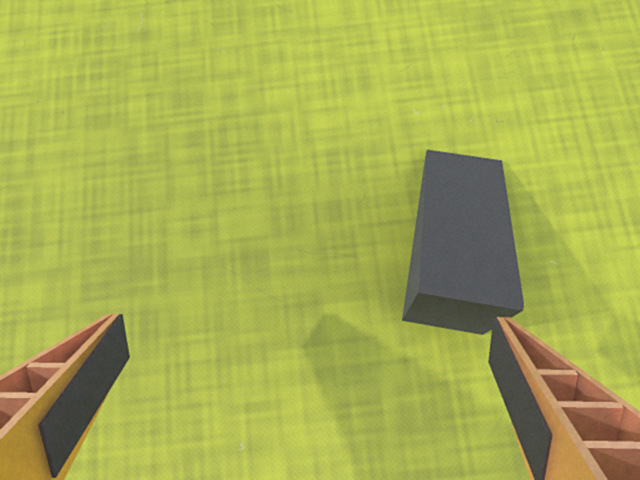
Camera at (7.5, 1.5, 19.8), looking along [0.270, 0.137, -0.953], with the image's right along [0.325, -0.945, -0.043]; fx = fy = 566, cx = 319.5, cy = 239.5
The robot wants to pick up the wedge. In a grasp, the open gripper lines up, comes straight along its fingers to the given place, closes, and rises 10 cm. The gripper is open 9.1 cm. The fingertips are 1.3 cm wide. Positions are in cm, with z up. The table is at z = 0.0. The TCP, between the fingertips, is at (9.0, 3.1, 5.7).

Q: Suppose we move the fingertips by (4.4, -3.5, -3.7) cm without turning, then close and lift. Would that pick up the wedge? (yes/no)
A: yes

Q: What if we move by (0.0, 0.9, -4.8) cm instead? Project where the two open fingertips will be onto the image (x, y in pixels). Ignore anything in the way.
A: (155, 346) and (427, 350)

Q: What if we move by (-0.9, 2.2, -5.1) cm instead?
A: (114, 360) and (382, 363)

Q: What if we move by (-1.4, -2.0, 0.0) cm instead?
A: (175, 417) and (558, 424)

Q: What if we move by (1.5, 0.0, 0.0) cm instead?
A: (151, 279) and (505, 281)

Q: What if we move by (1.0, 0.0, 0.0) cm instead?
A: (144, 298) and (501, 301)

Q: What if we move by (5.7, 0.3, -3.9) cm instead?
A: (228, 193) and (493, 193)

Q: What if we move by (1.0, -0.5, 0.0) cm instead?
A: (161, 306) and (521, 309)
